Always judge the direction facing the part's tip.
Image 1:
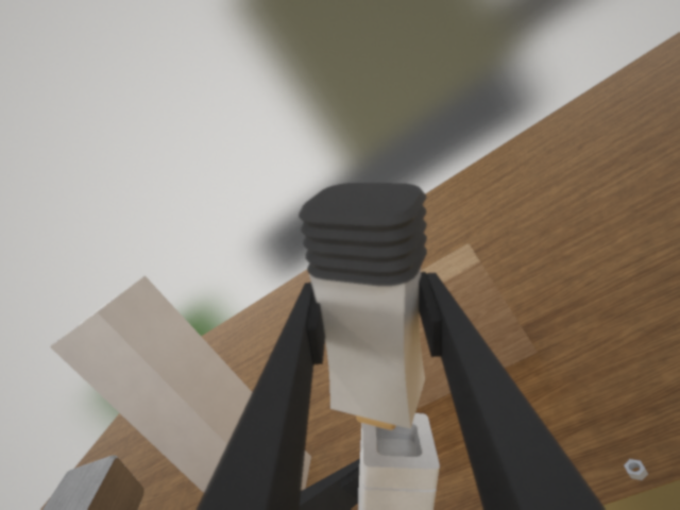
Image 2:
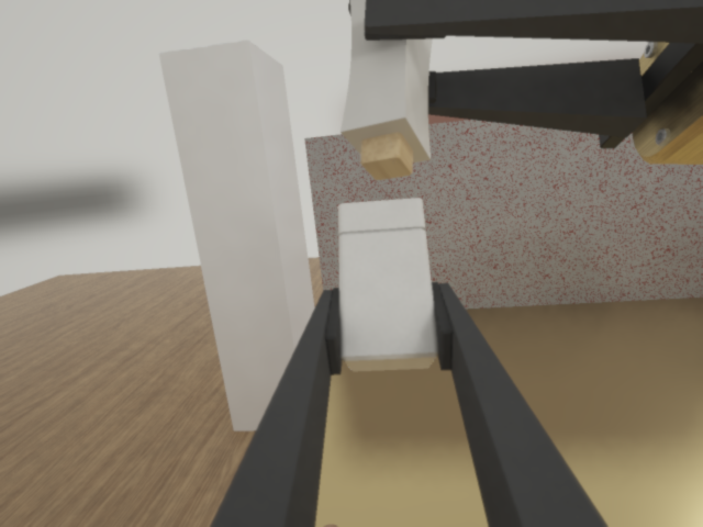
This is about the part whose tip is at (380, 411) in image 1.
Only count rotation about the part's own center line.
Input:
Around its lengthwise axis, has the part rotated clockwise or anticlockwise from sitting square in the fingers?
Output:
anticlockwise
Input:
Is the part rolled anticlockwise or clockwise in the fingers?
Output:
anticlockwise
